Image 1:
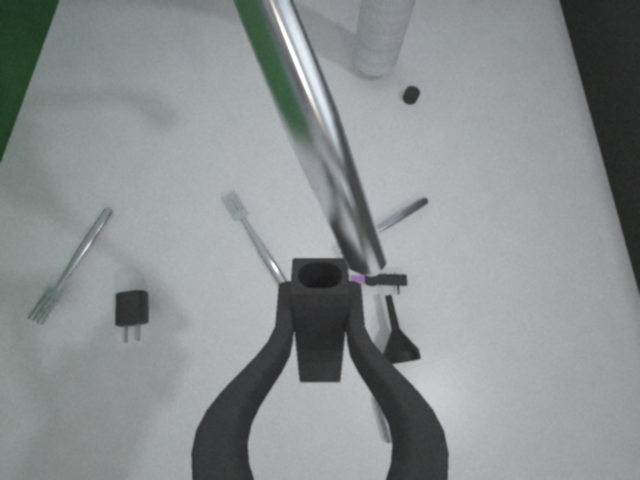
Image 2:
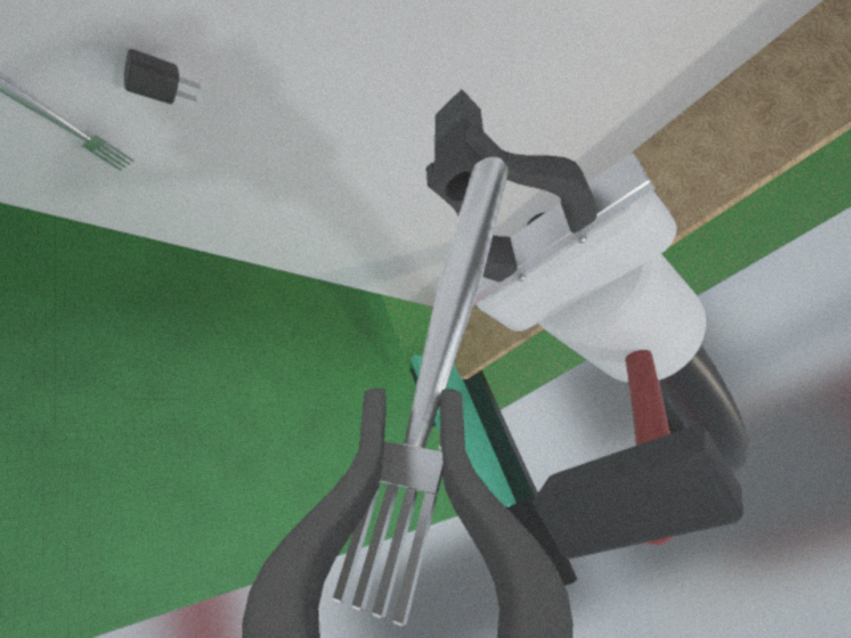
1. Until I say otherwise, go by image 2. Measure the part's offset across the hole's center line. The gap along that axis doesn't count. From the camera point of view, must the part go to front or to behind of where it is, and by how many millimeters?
To behind, 10 mm
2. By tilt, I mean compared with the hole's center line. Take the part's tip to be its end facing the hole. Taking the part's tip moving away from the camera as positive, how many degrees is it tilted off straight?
-12°
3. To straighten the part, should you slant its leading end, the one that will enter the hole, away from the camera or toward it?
away
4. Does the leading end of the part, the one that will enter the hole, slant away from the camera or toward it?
toward
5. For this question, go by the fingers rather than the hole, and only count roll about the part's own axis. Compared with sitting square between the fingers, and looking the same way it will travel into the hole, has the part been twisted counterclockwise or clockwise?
counterclockwise
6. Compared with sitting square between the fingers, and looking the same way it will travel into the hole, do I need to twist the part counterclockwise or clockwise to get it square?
clockwise
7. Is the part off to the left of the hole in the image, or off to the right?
It's off to the right.
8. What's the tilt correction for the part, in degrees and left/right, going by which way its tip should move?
16° left
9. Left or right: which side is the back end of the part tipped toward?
Left
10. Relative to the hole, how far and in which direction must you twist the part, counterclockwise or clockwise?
Twist it 27° counterclockwise.
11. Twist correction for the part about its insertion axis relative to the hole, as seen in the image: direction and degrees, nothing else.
counterclockwise 27°
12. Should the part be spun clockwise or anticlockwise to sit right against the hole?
anticlockwise
